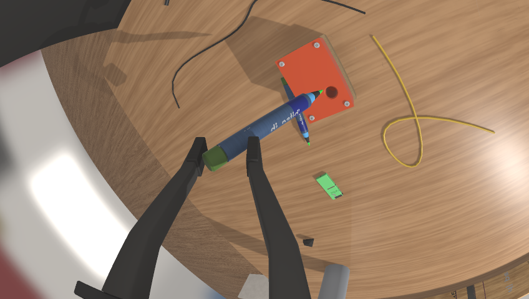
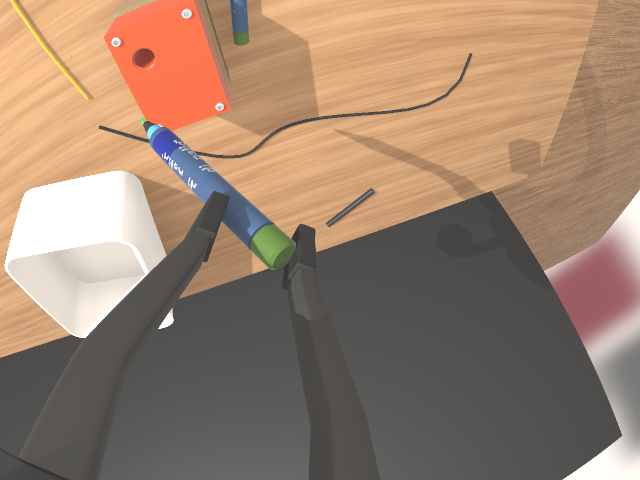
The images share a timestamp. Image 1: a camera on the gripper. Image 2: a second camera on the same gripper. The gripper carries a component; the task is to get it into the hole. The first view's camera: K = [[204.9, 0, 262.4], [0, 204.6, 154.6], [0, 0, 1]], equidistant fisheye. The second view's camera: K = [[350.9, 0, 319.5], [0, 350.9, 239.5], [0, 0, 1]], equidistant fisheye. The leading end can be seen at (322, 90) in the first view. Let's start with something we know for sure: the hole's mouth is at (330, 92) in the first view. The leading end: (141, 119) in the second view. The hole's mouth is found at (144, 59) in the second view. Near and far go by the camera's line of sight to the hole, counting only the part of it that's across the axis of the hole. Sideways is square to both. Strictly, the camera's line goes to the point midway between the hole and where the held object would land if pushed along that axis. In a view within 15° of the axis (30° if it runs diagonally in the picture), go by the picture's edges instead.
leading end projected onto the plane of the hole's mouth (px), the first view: (327, 80)
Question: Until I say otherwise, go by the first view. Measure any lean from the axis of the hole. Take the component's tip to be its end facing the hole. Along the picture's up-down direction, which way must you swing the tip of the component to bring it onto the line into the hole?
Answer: Downward
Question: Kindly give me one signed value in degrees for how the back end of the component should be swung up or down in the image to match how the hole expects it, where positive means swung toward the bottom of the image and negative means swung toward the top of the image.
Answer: -11.4°
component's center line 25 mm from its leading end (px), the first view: (302, 102)
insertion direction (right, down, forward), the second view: [-0.29, -0.79, 0.54]
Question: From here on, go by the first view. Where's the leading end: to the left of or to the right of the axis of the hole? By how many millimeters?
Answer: left, 5 mm
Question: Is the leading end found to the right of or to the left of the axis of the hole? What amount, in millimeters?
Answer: left, 5 mm
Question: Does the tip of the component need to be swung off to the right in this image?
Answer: No.
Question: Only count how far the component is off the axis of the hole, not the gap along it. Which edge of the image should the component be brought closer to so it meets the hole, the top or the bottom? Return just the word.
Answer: bottom
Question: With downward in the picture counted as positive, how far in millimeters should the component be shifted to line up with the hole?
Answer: +12 mm
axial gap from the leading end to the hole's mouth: 43 mm
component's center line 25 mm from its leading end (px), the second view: (163, 141)
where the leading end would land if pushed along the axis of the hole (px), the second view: (149, 78)
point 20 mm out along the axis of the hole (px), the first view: (329, 97)
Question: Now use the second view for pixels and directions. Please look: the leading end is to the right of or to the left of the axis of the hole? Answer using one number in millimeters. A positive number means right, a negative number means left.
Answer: 5
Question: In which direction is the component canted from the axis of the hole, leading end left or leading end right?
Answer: left
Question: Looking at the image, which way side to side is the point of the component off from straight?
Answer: Left
